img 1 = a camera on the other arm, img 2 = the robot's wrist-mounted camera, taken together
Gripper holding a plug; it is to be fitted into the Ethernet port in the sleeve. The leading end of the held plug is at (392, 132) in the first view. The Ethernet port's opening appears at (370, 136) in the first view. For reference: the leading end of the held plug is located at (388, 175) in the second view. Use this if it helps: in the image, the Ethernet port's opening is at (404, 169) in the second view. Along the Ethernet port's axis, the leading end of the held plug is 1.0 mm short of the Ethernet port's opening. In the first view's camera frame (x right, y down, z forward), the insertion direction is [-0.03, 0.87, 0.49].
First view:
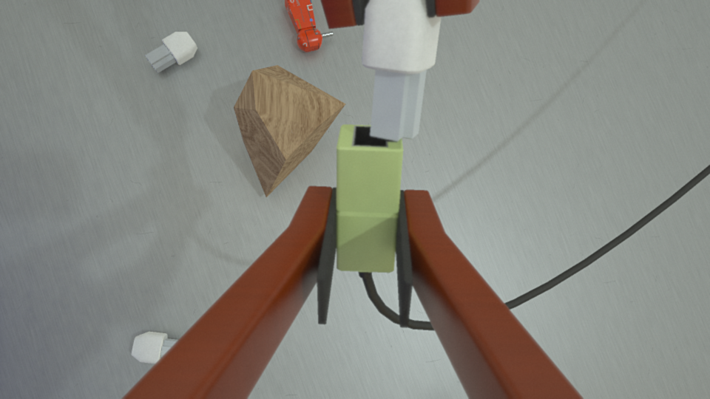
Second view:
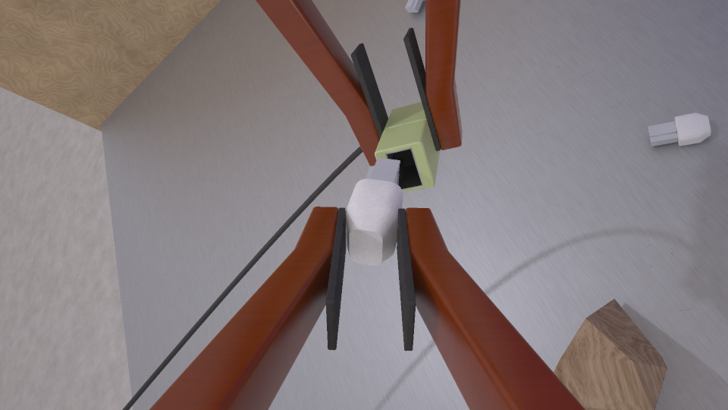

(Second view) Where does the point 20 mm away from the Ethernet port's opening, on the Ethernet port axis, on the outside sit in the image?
(395, 206)
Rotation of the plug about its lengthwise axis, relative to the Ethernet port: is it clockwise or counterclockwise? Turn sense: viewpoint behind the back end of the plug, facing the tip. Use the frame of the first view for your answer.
clockwise
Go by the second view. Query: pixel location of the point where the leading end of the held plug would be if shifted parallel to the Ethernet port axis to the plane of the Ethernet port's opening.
(388, 173)
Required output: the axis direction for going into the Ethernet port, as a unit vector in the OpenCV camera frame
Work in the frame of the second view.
[0.18, -0.54, 0.82]
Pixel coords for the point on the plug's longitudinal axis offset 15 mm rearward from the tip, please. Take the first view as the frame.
(399, 66)
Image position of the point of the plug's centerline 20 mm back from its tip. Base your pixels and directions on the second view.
(375, 217)
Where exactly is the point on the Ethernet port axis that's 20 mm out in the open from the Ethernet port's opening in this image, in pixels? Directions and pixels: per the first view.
(373, 47)
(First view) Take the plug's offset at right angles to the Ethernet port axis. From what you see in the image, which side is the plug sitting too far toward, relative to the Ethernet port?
The right
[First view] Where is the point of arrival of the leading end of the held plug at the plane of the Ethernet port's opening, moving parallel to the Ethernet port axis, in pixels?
(392, 136)
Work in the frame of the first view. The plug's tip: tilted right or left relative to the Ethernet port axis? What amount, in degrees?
2 degrees left
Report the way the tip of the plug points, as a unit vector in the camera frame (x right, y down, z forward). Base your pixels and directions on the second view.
[0.20, -0.61, 0.77]
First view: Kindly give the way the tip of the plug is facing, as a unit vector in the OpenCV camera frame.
[-0.07, 0.90, 0.42]
